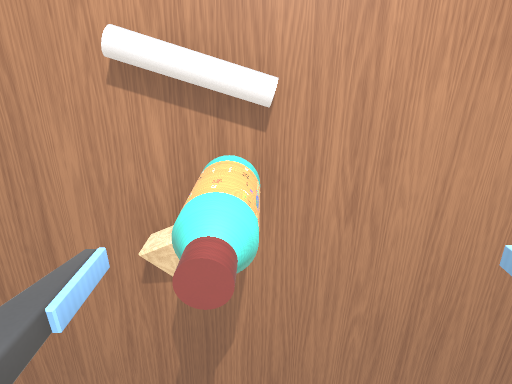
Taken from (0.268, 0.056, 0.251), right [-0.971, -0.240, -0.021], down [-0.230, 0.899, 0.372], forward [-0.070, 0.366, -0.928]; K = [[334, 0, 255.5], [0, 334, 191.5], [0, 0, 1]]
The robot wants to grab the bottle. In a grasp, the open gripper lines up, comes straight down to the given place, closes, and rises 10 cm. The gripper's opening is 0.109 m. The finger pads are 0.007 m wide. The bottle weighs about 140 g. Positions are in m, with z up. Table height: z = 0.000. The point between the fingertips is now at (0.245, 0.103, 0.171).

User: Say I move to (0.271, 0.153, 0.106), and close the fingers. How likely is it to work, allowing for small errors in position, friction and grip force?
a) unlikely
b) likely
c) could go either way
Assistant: b

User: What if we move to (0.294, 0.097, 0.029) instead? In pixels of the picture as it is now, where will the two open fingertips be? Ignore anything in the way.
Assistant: (128, 115) and (293, 112)

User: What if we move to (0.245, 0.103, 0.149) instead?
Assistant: (135, 222) and (458, 219)

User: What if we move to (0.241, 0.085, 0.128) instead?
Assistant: (171, 159) and (459, 155)

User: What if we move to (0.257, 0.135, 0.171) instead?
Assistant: (61, 332) and (411, 332)
